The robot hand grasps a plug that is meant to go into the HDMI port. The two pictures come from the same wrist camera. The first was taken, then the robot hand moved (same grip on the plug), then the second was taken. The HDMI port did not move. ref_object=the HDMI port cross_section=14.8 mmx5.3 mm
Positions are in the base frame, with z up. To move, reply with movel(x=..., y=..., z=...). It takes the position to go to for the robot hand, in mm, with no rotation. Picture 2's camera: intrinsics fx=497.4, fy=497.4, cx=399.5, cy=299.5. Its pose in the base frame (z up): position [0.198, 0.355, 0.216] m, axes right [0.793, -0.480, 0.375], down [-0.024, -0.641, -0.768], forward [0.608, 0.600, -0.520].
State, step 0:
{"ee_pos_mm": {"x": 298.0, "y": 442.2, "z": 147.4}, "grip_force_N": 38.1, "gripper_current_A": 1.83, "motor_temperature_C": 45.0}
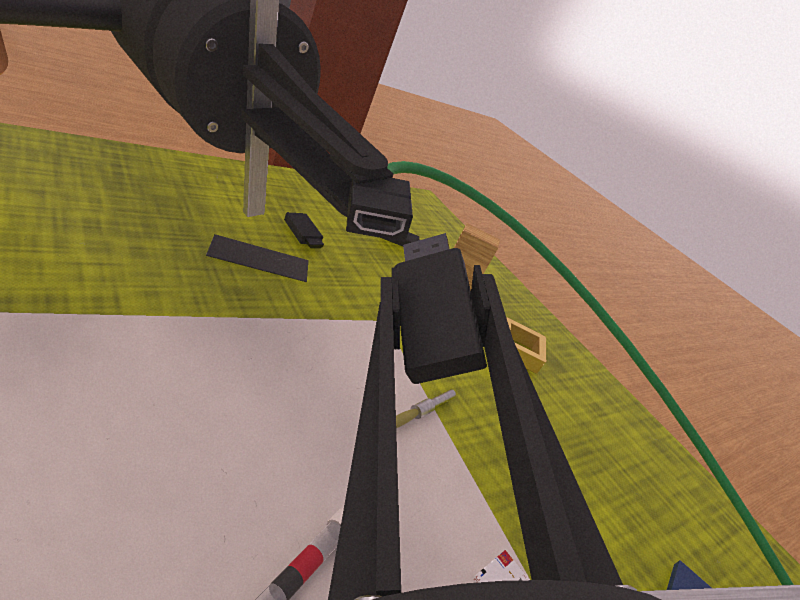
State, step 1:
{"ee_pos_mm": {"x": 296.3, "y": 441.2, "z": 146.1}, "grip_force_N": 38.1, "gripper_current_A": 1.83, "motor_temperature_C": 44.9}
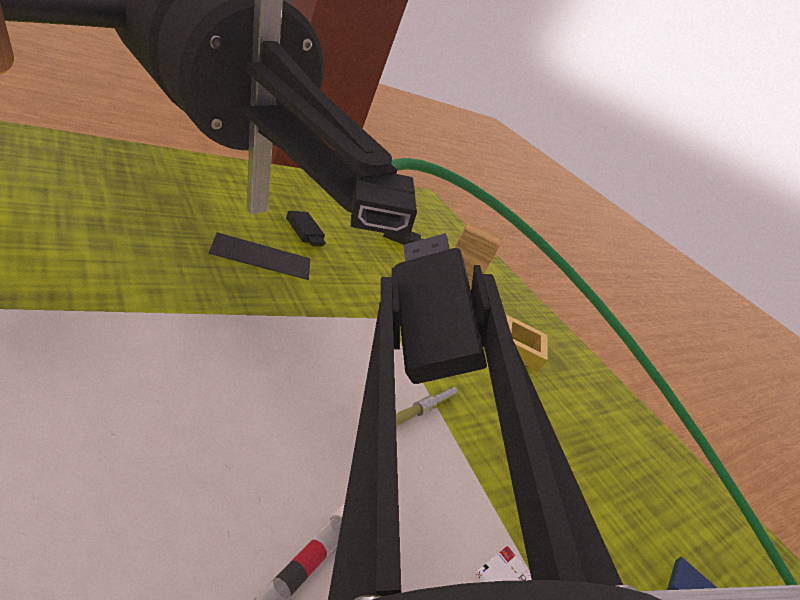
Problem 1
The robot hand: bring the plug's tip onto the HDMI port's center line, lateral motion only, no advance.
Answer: movel(x=284.3, y=447.5, z=143.7)
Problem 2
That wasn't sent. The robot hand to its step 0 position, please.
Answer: movel(x=298.0, y=442.2, z=147.4)
